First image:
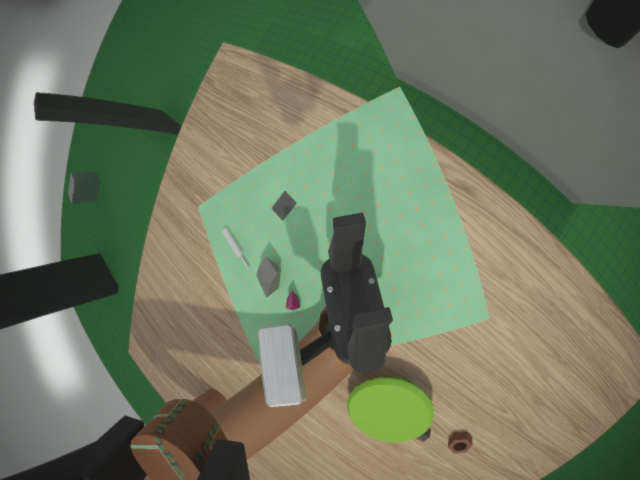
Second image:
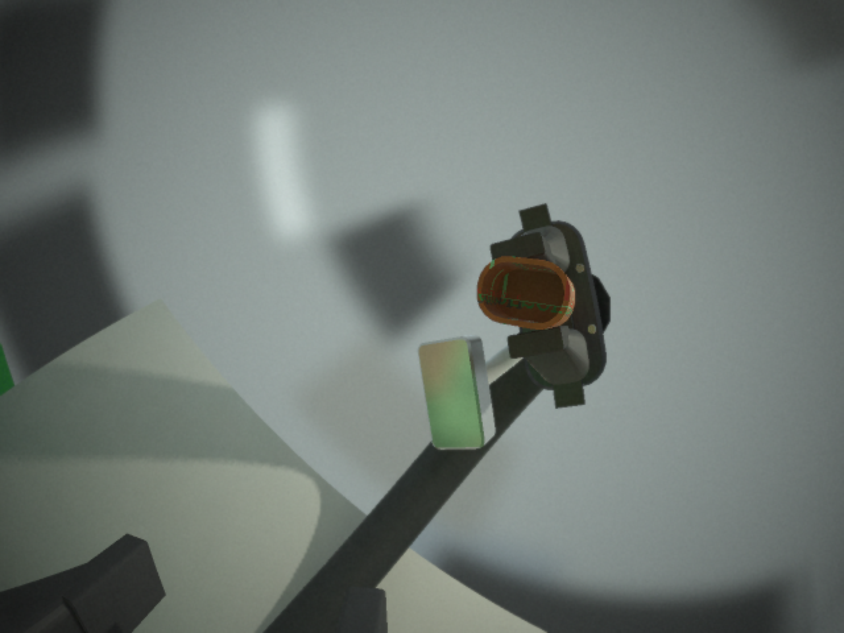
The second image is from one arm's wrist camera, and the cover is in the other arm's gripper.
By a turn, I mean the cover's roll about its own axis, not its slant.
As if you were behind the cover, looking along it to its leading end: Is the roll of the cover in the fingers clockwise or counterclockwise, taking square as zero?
Counterclockwise
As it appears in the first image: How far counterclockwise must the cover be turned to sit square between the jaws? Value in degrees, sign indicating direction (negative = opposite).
-19.7
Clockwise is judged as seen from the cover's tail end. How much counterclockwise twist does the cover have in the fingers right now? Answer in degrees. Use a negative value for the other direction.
19.7
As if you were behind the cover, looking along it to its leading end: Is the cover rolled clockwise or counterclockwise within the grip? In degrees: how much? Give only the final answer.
19.7 degrees counterclockwise
